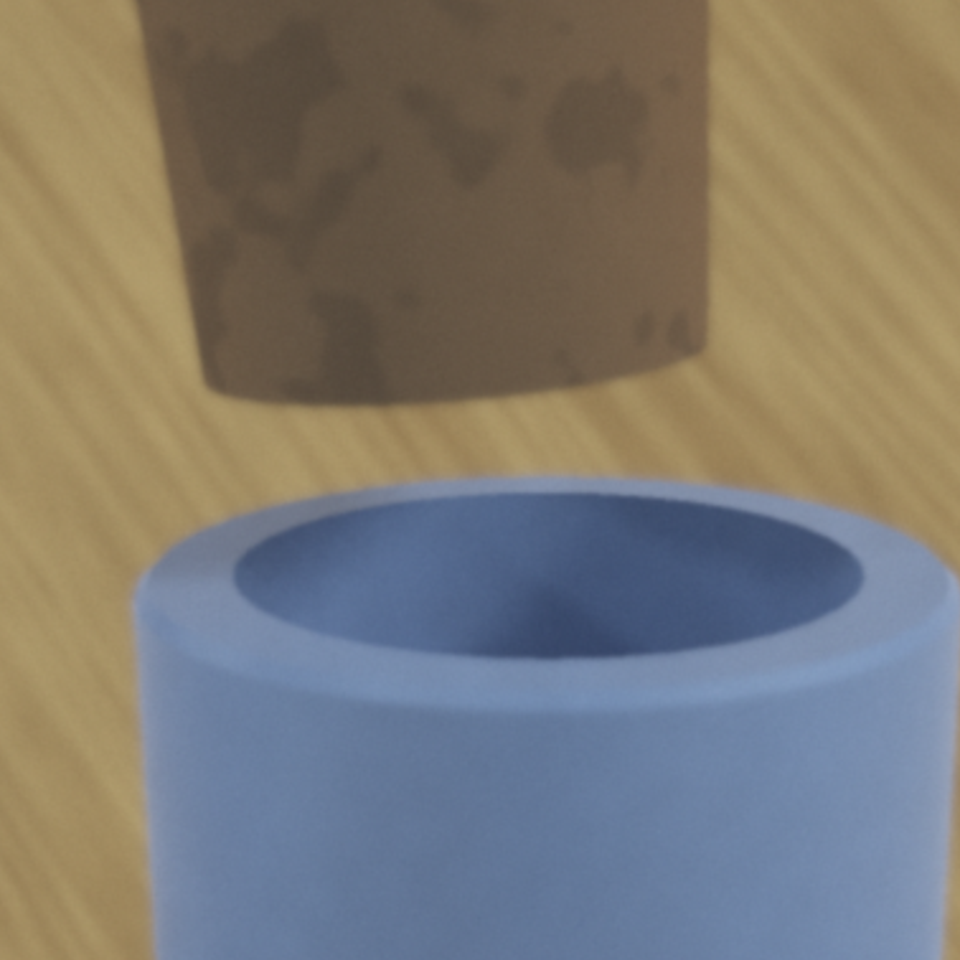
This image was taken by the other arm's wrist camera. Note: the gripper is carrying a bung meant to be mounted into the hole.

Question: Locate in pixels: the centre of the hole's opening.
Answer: (548, 564)
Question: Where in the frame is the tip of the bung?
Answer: (456, 357)
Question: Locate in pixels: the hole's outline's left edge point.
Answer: (234, 566)
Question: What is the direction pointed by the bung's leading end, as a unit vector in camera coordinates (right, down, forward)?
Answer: [0.07, 0.95, 0.30]
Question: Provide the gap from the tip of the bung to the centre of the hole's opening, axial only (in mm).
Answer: 5 mm
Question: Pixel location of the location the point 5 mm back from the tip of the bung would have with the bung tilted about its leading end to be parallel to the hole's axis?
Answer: (454, 186)
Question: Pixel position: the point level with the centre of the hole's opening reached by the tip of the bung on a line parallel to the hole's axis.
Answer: (459, 534)
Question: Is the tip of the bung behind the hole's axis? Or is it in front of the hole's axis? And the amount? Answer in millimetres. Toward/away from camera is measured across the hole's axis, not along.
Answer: behind, 4 mm
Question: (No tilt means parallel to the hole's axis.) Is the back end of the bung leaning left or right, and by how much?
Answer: Left, 4.2°
